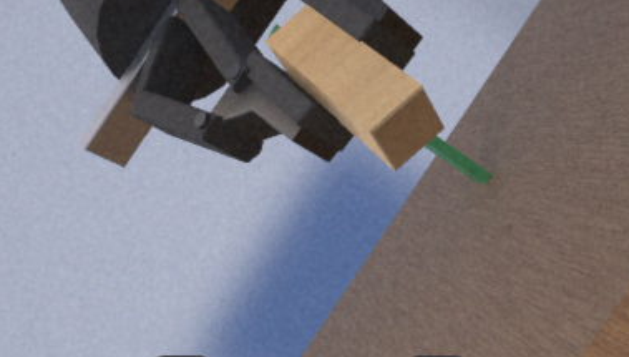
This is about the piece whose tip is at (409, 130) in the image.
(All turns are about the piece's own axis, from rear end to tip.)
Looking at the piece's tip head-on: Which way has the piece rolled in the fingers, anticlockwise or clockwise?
Clockwise

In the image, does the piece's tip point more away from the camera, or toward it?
Toward

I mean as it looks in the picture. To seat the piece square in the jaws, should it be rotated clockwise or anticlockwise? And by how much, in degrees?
Anticlockwise, 16.3°

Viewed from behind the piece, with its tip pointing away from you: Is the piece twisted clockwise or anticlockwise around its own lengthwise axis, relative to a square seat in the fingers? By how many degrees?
Anticlockwise, 16.3°

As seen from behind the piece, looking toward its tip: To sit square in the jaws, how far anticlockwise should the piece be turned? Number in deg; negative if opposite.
-16.3
